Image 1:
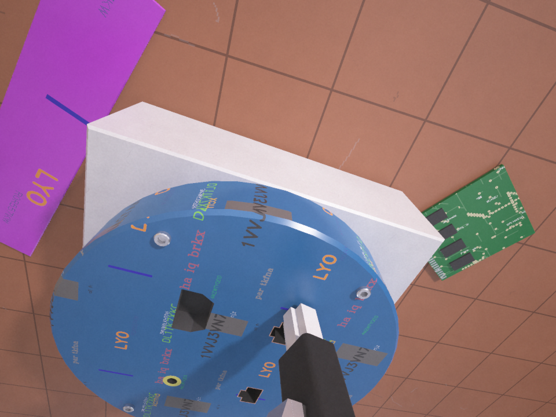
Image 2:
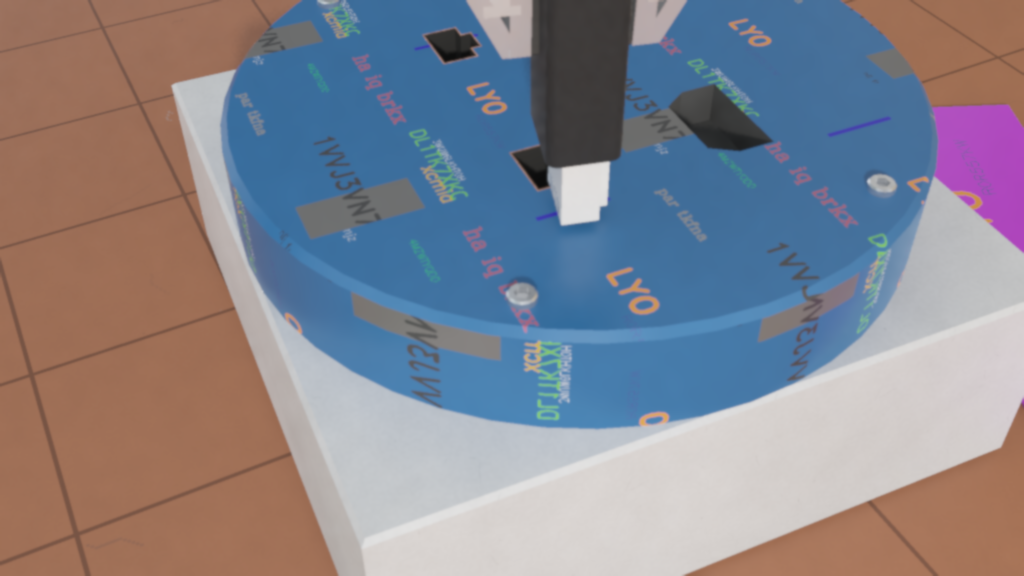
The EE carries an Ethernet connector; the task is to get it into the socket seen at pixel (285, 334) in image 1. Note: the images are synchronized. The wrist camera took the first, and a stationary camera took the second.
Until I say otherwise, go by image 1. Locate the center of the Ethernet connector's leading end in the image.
x=299, y=316

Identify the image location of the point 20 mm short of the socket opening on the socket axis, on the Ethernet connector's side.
x=287, y=386

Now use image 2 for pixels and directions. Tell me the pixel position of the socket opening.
x=542, y=166

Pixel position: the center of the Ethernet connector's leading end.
x=572, y=200

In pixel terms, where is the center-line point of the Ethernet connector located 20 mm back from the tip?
x=575, y=112

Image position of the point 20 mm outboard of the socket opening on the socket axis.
x=543, y=74

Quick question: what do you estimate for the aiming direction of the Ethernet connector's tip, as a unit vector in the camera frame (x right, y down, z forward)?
[0.02, 0.67, 0.74]

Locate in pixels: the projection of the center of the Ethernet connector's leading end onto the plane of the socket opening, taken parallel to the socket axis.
x=572, y=208

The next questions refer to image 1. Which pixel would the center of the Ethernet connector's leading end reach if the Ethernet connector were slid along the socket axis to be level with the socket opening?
x=298, y=312

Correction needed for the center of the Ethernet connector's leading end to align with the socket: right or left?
Left

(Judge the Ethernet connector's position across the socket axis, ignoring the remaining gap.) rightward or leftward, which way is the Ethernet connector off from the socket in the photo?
rightward

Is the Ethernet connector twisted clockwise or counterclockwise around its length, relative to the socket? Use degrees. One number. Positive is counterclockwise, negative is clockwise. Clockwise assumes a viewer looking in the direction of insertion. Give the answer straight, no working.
-14

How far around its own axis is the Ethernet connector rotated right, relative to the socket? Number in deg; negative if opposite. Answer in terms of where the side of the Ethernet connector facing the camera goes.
14

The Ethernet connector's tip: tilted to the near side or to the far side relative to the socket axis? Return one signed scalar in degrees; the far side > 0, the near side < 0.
3

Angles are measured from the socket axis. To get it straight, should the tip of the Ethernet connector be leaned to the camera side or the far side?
Lean it 3° to the camera side.

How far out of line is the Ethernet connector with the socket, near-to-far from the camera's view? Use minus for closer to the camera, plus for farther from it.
-12.1 mm

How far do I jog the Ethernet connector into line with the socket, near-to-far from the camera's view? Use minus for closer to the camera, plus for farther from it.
+12.1 mm

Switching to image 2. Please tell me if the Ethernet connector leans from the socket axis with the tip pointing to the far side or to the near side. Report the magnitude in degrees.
5 degrees to the far side

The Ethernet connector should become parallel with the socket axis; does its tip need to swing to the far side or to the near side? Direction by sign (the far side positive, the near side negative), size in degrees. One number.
-5
